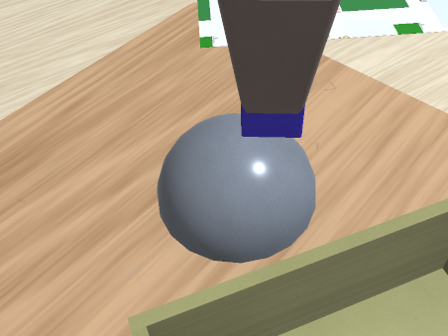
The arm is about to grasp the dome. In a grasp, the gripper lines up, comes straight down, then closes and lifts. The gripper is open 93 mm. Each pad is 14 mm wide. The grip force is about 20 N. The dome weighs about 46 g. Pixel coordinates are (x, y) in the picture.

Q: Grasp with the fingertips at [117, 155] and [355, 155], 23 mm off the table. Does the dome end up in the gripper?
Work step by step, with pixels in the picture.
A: Way in: clear.
The fingers overlap it by 10 mm from their tips.
They meet a corner or a slope.
That's too steep for friction to hold.
Answer: No.
